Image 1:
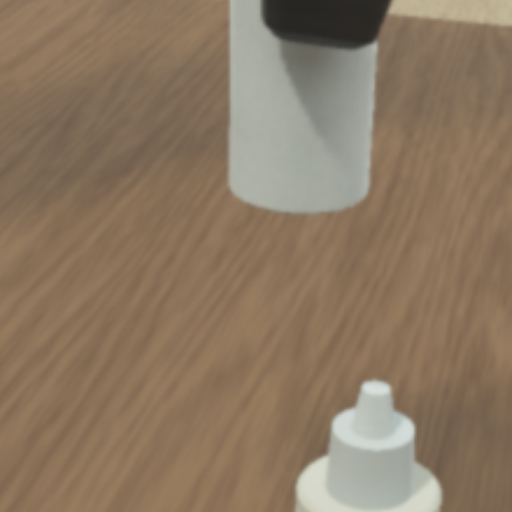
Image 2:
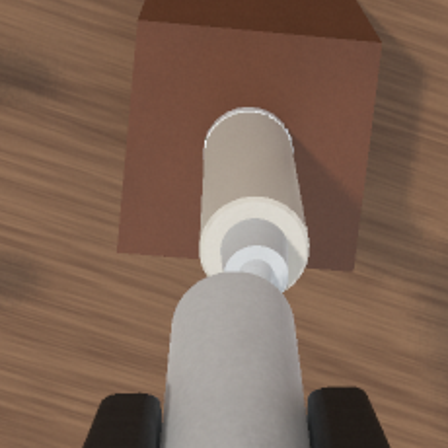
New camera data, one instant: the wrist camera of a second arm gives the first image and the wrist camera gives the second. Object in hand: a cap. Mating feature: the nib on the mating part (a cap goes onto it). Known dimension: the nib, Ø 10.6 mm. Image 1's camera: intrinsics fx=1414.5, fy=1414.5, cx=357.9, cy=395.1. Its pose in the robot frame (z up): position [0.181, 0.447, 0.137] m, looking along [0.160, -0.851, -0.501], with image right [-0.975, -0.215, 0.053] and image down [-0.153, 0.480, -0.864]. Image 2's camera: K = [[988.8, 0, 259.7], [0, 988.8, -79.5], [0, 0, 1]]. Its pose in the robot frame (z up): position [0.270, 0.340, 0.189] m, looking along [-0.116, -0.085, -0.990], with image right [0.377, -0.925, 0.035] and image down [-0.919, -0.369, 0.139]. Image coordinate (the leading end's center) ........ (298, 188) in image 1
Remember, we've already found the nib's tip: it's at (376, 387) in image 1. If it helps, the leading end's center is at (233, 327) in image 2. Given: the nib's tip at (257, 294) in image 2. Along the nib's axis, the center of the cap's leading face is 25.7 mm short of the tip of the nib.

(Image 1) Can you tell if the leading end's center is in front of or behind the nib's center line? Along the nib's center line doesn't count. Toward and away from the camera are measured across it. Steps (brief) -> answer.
Image 1: leading end at (298, 188), nib at (376, 387)
Image 2: leading end at (233, 327), nib at (257, 294)
Let g be the gap along the axis, d the offset away from image 1's camera, and s the offset to the right in image 1
s ≈ -9.3 mm
In image 1 it looks 19.5 mm out along the axis: 0.87 g + 0.5 d + 0.02 s = 19.5
In image 2 it looks -3.0 mm across the axis (right is positive): 0.97 d - 0.24 s = -3.0
Solving: g = 25.7 mm, d = -5.4 mm
Final answer: in front
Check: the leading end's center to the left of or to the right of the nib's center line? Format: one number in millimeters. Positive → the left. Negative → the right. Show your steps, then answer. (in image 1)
Leading end at (298, 188), nib at (376, 387)
Gap along the axis ≈ 25.7 mm
Pushed straight on, it lands at (291, 407)
Its miss has a component of 83.6 px to the left
Scale that way ≈ 8.95 px/mm
Offset = 83.6 / 8.95 = 9.3 mm
Final answer: 9.3
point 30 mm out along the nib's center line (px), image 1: (393, 134)
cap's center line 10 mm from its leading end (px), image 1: (302, 92)
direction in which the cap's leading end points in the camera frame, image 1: [-0.05, 0.86, 0.50]
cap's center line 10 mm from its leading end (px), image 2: (234, 380)
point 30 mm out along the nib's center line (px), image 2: (266, 433)
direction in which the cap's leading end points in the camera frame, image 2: [-0.04, -0.14, 0.99]
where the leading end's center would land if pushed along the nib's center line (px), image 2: (231, 227)
